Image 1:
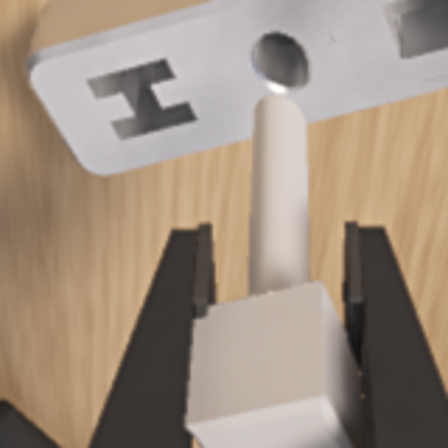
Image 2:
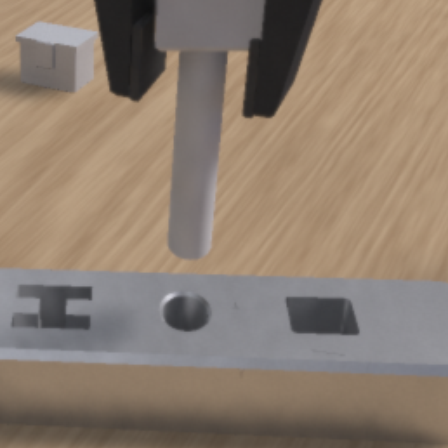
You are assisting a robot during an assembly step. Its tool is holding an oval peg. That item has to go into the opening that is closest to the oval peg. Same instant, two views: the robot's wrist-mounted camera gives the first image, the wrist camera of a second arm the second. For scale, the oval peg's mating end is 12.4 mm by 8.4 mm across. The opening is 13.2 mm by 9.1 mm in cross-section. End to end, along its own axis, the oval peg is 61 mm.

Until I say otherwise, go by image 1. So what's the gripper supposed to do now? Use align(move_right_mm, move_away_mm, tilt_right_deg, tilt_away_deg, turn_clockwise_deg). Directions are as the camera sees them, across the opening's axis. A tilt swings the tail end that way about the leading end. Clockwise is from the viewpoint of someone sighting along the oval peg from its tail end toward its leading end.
align(0.3, -0.1, 0, 0, 0)
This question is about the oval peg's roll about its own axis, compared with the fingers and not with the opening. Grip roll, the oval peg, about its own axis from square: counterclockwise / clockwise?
counterclockwise
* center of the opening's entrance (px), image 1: (281, 62)
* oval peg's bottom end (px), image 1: (279, 122)
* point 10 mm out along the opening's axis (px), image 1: (281, 99)
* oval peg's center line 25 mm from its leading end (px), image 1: (279, 235)
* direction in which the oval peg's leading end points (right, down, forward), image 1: [-0.02, -0.58, 0.82]
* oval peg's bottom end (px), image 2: (189, 243)
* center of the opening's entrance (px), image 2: (185, 310)
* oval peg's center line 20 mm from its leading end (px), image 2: (196, 149)
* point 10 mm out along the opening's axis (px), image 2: (188, 268)
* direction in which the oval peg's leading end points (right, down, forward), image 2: [0.04, 0.83, 0.56]
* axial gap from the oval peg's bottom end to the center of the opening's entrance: 15.8 mm
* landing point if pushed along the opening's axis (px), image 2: (183, 310)
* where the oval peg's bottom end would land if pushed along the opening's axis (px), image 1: (280, 63)
